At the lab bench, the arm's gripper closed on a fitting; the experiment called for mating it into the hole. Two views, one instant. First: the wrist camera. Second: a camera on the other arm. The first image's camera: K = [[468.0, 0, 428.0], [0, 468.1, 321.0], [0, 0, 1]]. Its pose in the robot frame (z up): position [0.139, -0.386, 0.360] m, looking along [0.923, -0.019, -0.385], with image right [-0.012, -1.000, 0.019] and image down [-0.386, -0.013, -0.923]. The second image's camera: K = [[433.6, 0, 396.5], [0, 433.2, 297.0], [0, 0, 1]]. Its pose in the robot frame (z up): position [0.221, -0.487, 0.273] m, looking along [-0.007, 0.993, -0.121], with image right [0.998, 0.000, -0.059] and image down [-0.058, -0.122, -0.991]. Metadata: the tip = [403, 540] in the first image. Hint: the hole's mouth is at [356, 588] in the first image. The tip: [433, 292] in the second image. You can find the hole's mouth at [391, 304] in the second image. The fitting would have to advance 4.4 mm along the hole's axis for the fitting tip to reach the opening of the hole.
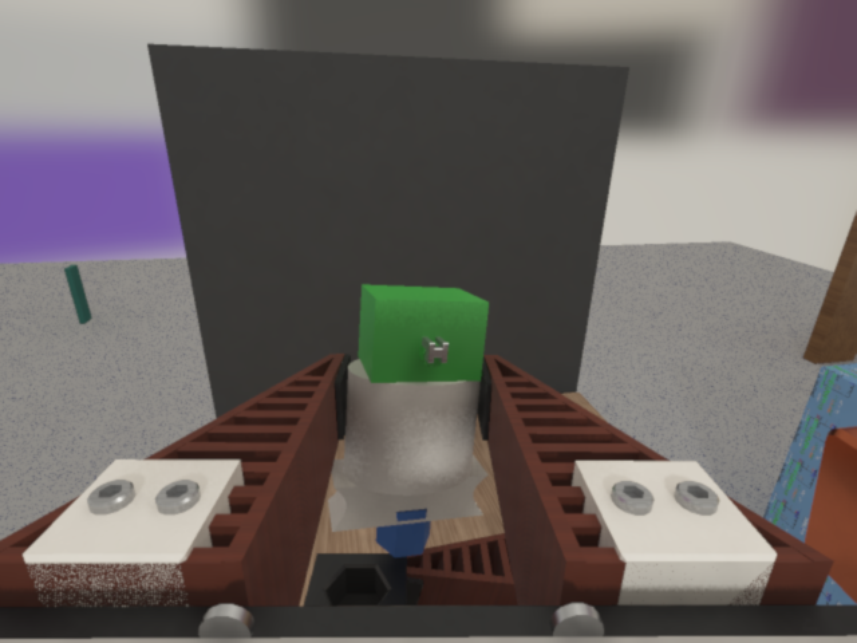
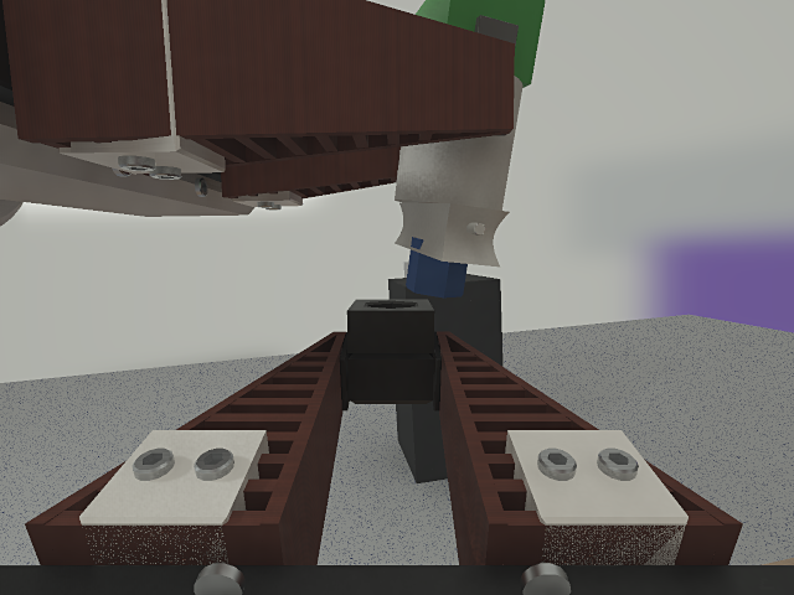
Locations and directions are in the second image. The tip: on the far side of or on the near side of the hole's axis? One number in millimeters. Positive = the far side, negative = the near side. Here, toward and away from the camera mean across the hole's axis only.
-10.3
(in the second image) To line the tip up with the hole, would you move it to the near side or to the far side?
Far side
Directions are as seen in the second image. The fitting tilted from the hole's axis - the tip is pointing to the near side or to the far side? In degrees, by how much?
Far side, 4 deg
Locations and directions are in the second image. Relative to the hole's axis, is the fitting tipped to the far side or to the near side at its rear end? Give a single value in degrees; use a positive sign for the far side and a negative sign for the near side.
-4
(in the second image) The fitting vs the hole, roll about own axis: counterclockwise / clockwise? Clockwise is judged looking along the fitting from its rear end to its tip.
Counterclockwise
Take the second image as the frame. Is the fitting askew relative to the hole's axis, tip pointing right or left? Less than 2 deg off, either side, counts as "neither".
Left
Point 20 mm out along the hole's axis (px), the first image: [353, 521]
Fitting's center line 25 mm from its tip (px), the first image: [409, 451]
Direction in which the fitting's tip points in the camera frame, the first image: [-0.08, 0.97, 0.21]
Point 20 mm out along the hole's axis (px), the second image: [391, 229]
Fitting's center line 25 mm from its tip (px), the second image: [448, 187]
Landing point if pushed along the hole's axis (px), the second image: [433, 310]
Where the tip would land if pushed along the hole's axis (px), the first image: [403, 553]
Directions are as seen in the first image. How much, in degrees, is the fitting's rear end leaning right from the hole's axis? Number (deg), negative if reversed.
5
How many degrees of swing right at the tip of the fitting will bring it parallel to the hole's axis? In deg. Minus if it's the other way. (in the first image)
5
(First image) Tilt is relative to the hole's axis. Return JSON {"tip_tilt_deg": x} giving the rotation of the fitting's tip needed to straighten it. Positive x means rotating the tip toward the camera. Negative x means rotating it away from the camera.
{"tip_tilt_deg": -7}
